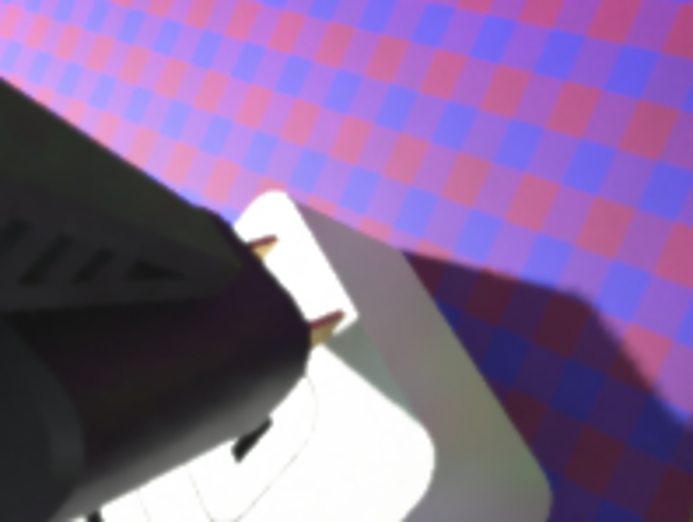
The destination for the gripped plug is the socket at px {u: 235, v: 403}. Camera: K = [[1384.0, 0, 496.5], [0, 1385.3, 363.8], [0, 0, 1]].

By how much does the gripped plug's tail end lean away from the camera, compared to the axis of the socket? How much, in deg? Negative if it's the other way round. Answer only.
-25
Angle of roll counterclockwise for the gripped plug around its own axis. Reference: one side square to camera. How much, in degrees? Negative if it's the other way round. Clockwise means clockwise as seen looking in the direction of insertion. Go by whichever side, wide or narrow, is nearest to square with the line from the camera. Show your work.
Across its leading end, its midline runs from [261, 248] to [334, 331]
Square to the camera, that would run from [278, 236] to [317, 342]
So it's rolled about 24° counterclockwise
So: 24
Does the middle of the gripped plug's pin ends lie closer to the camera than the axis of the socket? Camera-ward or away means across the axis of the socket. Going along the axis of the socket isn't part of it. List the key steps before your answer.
Leading end at [298, 289], socket at [235, 403]
Gap along the axis ≈ 4.0 mm
Pushed straight in, it lands at [320, 298]
Its miss has a component of 44.1 px closer to the camera
Scale that way ≈ 4.88 px/mm
Offset = 44.1 / 4.88 = 9.0 mm
So: yes
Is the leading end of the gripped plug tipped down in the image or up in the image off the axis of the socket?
up
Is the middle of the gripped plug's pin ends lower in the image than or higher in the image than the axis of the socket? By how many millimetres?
higher, 16.5 mm
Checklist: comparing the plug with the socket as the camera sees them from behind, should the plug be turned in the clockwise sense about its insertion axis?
No
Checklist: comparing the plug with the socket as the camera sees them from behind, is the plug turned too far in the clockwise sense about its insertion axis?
Yes
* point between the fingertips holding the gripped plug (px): [132, 339]
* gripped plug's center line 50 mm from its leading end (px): [30, 386]
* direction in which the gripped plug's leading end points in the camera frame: [0.37, -0.23, 0.90]
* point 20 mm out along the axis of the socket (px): [110, 363]
